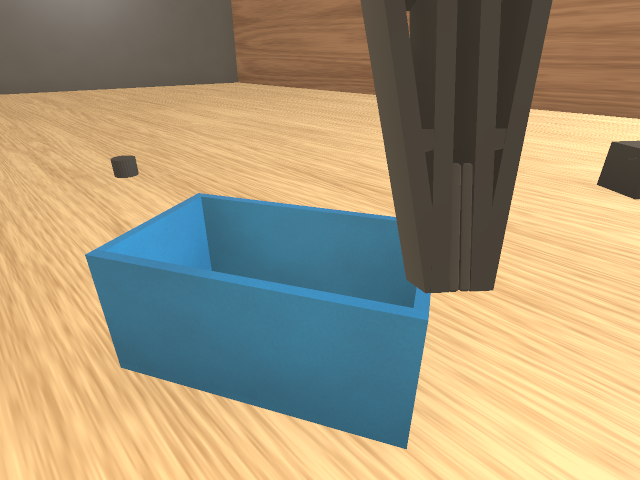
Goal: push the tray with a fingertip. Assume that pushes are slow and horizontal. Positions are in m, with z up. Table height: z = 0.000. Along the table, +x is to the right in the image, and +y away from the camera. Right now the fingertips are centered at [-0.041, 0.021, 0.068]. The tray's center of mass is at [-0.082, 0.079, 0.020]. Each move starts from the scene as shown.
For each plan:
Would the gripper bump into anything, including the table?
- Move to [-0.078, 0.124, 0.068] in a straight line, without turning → No.
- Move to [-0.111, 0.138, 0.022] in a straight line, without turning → Yes.
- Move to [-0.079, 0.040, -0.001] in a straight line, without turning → Yes.
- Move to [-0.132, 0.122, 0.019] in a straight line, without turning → Yes.
